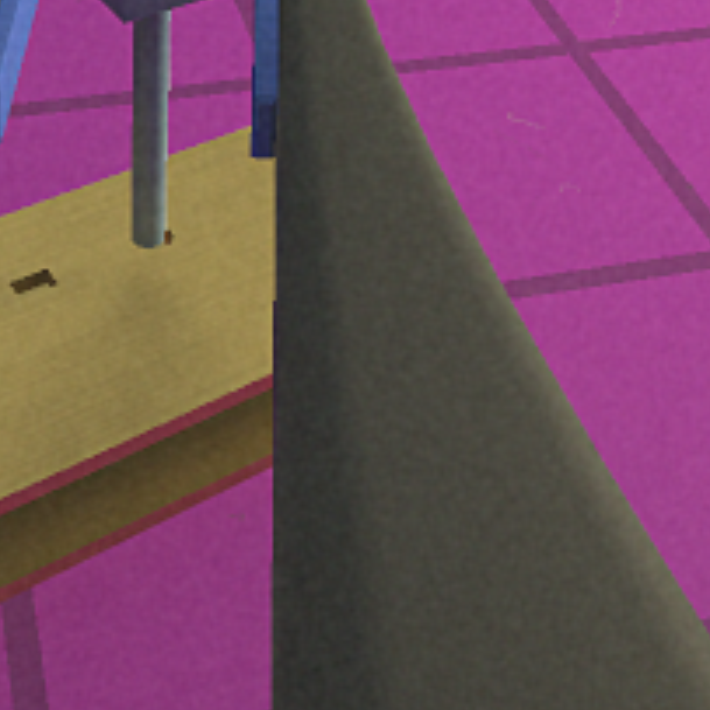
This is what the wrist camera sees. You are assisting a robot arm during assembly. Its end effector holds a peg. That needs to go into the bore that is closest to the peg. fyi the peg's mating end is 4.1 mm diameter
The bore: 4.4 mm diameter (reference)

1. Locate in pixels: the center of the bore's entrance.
[153, 236]

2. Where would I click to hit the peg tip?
[147, 239]

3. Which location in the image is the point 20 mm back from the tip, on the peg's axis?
[150, 103]

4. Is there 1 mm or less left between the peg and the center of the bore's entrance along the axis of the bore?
no

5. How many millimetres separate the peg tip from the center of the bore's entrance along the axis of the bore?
4.2 mm

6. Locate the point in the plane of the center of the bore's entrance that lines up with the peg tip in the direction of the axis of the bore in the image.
[147, 266]

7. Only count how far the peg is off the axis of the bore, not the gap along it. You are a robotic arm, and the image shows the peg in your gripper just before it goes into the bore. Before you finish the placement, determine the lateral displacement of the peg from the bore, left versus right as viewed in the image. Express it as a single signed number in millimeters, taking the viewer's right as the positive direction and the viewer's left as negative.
-0.7 mm

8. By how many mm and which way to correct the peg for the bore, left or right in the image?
0.7 mm right

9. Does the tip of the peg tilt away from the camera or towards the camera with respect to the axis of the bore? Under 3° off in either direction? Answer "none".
none

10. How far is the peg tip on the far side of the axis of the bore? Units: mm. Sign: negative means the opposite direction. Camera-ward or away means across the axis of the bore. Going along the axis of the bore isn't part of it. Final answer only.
-5.3

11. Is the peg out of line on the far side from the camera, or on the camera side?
On the camera side, 5.3 mm.

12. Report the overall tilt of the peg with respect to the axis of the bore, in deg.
0
